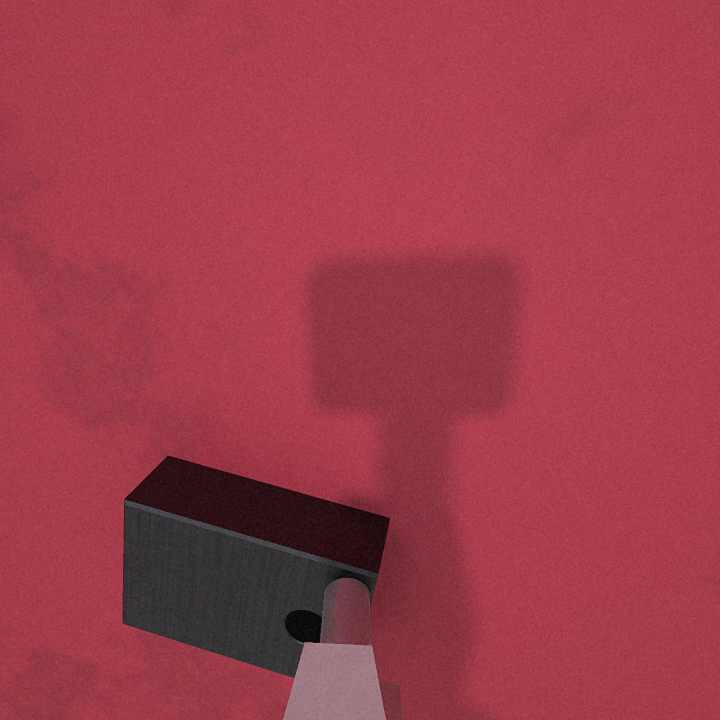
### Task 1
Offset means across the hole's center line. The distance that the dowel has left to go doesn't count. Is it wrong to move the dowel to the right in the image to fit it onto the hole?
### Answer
Yes
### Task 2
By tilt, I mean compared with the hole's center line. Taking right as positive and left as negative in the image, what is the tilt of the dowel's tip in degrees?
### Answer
-10.2°
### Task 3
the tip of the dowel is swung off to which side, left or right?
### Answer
left
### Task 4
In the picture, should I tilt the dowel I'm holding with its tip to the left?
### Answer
No
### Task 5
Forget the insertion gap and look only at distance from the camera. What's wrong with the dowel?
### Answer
Too close to the camera.
